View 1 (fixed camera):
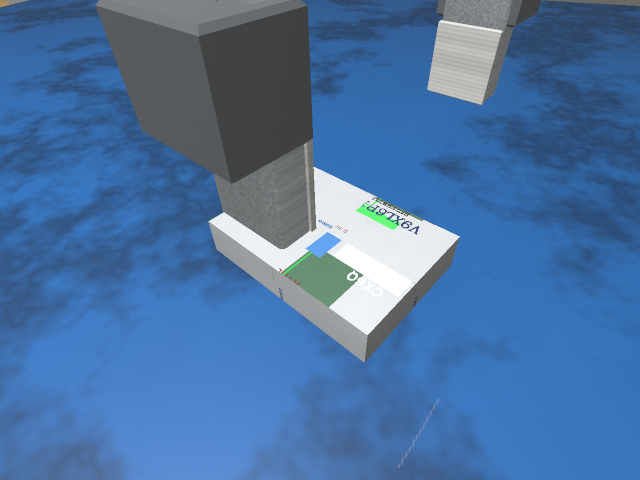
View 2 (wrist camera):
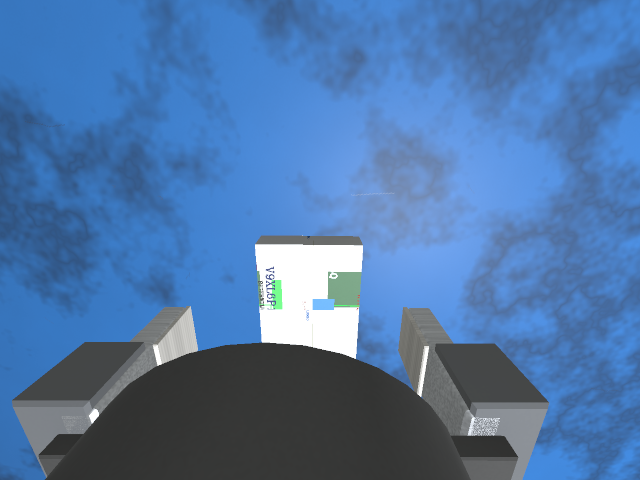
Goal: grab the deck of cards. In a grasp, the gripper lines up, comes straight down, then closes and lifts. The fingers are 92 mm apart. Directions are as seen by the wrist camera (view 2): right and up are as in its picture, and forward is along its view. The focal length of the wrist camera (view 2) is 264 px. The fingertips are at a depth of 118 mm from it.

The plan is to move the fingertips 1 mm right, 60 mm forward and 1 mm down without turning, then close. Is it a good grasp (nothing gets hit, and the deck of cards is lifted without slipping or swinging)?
Yes

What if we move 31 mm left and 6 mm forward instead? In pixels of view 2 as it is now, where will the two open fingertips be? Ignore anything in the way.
(134, 323) and (329, 324)

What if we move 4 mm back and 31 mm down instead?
(190, 403) and (403, 404)
